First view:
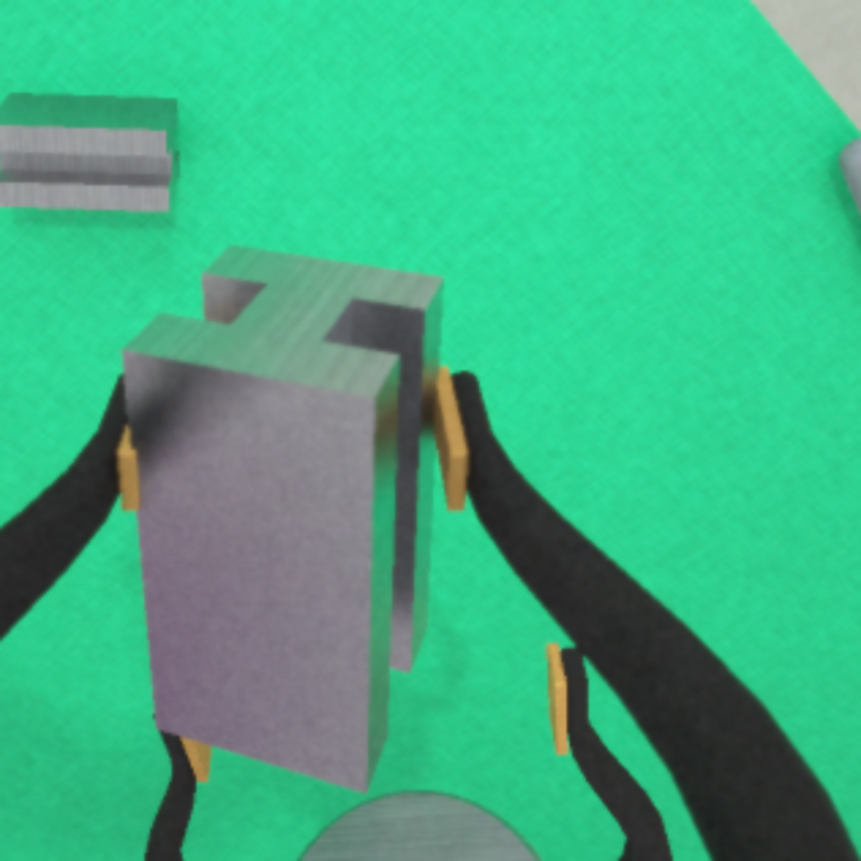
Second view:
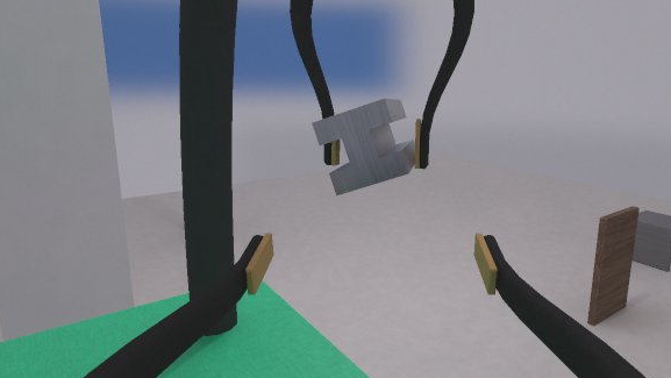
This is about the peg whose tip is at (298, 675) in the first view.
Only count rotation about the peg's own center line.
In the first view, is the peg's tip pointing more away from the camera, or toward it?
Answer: away
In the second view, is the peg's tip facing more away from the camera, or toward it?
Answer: toward
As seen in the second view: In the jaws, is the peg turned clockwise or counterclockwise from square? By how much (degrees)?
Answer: counterclockwise, 19.5°
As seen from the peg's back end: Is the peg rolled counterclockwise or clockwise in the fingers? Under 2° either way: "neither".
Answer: clockwise
